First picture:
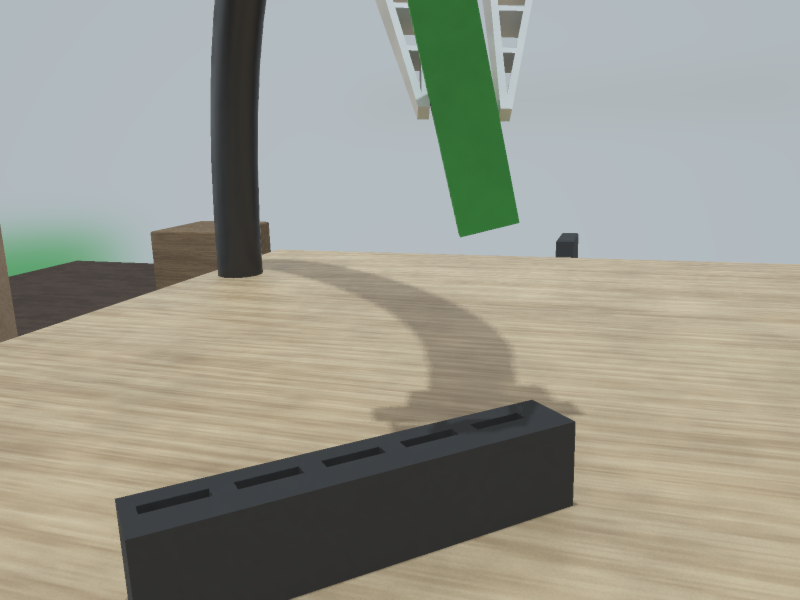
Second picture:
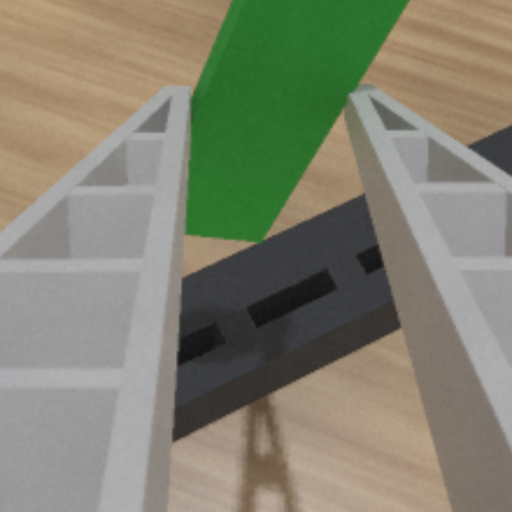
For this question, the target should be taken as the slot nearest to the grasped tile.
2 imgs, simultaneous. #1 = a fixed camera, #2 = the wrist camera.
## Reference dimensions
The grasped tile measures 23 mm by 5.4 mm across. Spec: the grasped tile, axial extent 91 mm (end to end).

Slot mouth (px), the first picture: [497, 420]
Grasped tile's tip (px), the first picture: [488, 228]
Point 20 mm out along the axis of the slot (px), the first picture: [498, 374]
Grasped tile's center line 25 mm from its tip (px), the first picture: [475, 164]
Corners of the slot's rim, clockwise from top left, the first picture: [469, 424], [516, 412], [525, 417], [477, 429]
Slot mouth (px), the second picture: [178, 352]
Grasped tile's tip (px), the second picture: [203, 224]
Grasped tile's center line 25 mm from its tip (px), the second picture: [236, 160]
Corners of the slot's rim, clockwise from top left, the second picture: [130, 362], [215, 321], [226, 342], [140, 384]
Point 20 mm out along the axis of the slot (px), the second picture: [179, 328]
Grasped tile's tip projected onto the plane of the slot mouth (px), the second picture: [195, 343]
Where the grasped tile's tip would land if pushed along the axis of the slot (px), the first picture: [488, 423]
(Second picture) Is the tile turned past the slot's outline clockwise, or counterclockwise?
clockwise
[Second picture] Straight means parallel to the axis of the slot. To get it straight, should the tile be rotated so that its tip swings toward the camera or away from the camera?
Away from the camera
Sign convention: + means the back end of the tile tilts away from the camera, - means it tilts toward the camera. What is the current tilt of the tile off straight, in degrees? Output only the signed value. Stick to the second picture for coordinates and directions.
+6
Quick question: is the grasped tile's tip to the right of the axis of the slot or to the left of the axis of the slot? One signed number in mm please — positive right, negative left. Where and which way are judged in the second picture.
4
